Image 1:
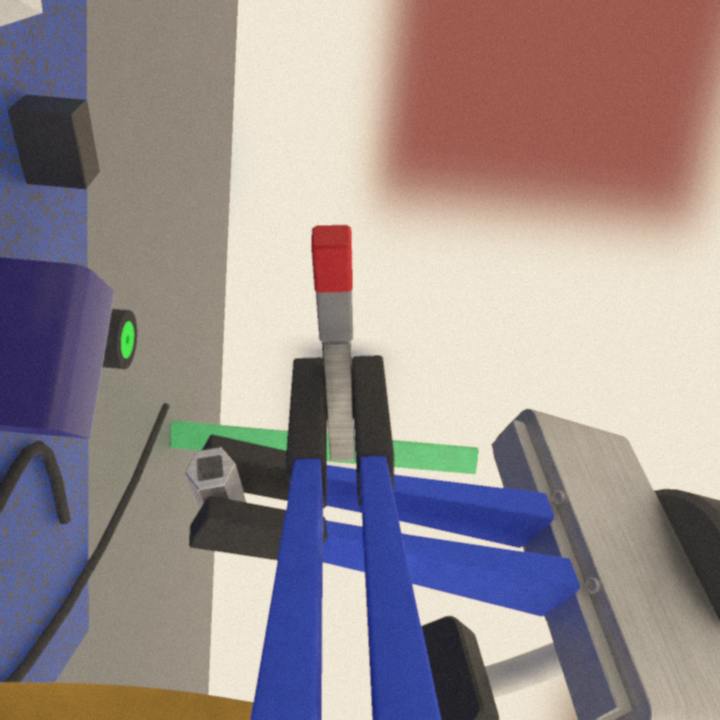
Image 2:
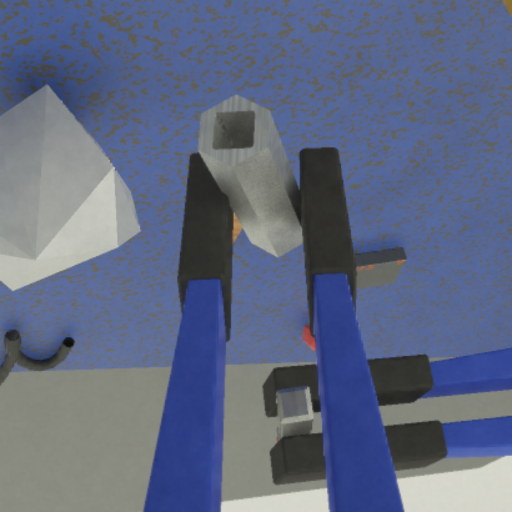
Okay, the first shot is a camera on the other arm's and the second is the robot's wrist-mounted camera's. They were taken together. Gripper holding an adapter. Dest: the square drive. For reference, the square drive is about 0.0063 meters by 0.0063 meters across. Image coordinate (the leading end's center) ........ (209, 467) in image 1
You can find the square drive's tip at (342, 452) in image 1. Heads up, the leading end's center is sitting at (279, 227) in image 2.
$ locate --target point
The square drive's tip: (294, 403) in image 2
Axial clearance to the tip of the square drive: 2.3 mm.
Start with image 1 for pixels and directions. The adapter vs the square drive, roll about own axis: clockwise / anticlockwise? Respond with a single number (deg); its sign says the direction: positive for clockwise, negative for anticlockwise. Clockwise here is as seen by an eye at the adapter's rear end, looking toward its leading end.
+9.8

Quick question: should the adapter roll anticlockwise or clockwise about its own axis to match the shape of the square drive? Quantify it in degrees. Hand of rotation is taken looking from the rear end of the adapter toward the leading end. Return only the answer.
9.8° anticlockwise

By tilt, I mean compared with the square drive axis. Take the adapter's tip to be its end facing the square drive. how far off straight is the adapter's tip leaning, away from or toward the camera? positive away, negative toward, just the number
-9.0°

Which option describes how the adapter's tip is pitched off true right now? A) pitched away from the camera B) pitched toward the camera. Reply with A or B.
B

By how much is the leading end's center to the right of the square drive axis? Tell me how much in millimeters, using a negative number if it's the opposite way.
-34.4

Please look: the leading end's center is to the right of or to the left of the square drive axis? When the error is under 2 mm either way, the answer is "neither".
left

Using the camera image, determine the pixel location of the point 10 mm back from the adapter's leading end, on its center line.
(216, 484)

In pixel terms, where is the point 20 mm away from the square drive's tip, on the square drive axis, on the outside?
(344, 496)

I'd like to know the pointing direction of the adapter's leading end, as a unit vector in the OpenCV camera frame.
[0.01, -0.59, -0.81]

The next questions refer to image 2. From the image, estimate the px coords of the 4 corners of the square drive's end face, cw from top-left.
(278, 391), (306, 387), (310, 415), (282, 420)

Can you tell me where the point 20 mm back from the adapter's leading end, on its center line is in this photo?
(261, 188)

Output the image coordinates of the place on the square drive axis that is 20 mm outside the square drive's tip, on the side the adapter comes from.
(295, 380)

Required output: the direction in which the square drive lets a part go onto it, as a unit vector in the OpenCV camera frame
[-0.01, 0.46, 0.89]

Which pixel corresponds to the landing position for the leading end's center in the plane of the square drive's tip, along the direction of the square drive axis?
(279, 231)

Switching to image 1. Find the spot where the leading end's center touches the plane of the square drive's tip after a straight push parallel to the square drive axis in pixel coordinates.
(208, 462)
